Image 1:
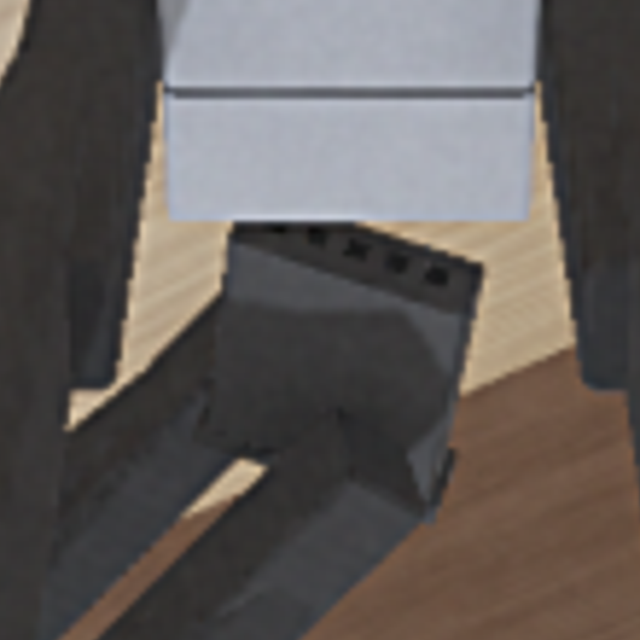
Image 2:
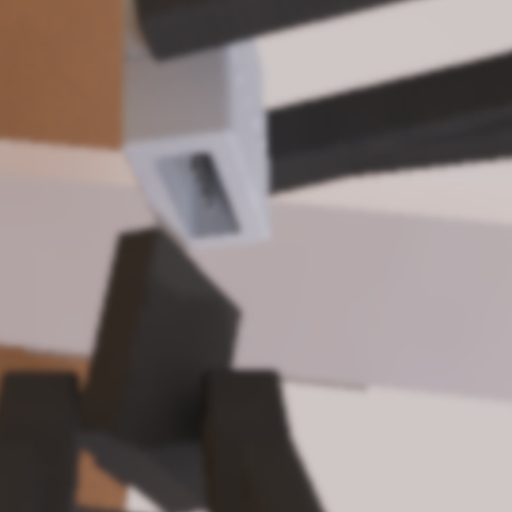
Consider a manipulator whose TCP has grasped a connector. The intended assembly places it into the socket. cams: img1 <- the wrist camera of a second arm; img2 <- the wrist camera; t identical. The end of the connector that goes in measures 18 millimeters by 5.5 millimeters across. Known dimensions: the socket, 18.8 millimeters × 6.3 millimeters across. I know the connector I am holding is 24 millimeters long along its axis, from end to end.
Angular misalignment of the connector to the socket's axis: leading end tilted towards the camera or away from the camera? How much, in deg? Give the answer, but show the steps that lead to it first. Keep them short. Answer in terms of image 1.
Leading end at x=357, y=249
10 mm back along its center line: x=342, y=340
If it were straight, that would be at x=356, y=357
The difference has a component of 14.8 px away from the camera
At about 9.05 px/mm, that's 14.8 / 9.05 = 1.6 mm
Its back end leans asin(1.6 / 10) = 9° that way, so its leading end points towards the camera
Answer: Towards, 9°
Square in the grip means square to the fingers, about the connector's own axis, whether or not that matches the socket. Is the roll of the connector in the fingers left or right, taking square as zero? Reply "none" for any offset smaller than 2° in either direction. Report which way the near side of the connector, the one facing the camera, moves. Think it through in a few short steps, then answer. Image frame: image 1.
Across its leading end, its midline runs from x=238, y=210 to x=477, y=289
Square in the fingers, that would run from x=232, y=261 to x=479, y=238
So it's rolled about 31° left
Answer: Left
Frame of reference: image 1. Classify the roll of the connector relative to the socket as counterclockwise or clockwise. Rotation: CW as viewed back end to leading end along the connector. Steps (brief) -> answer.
Across its leading end, its midline runs from x=238, y=210 to x=477, y=289
Matched to the socket, that would run from x=230, y=239 to x=483, y=259
So it's rolled about 19° counterclockwise
Answer: Counterclockwise
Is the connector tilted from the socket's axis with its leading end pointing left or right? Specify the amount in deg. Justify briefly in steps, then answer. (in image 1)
Leading end at x=357, y=249
10 mm back along its center line: x=342, y=340
If it were straight, that would be at x=356, y=357
The difference has a component of 14.6 px left
At about 13.68 px/mm, that's 14.6 / 13.68 = 1.1 mm
Its back end leans asin(1.1 / 10) = 6° that way, so its leading end points right
Answer: Right, 6°
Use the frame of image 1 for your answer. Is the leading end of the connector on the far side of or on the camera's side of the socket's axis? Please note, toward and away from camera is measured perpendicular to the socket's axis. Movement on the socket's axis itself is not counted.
Far side
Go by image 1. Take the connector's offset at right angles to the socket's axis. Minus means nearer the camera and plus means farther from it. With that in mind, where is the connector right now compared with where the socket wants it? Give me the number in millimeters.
+2.1 mm
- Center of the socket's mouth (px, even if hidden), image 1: x=349, y=173
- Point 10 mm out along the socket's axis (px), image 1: x=349, y=287
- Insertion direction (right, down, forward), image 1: [0.00, -0.85, -0.52]
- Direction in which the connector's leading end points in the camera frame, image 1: [0.11, -0.75, -0.65]
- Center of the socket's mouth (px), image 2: x=199, y=197
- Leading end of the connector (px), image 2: x=182, y=271
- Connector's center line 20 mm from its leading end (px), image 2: x=148, y=442
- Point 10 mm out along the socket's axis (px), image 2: x=201, y=281
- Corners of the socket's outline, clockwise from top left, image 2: x=150, y=157, x=211, y=150, x=243, y=233, x=188, y=239
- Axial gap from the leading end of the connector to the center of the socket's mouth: 8.3 mm
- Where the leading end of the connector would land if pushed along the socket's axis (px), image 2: x=180, y=202
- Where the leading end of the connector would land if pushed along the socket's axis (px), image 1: x=357, y=154
